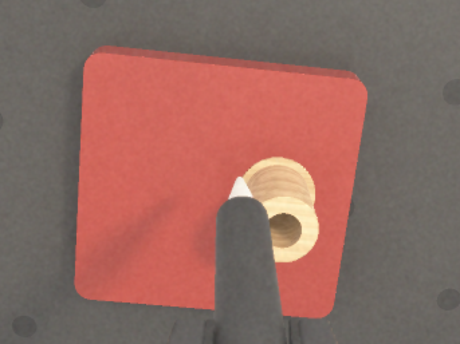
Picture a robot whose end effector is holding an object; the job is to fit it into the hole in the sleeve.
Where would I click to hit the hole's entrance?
(283, 230)
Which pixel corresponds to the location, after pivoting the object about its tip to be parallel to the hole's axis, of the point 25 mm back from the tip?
(242, 216)
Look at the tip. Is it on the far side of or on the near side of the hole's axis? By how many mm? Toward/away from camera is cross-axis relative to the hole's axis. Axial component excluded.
17 mm to the near side
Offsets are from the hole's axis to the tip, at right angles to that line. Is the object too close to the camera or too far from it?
Too close
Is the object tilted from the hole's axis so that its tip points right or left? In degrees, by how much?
0.0 degrees
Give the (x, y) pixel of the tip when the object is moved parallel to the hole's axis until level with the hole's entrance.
(239, 173)
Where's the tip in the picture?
(239, 180)
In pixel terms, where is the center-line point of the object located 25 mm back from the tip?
(242, 216)
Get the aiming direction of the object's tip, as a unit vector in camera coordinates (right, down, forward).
[-0.03, -0.34, 0.94]
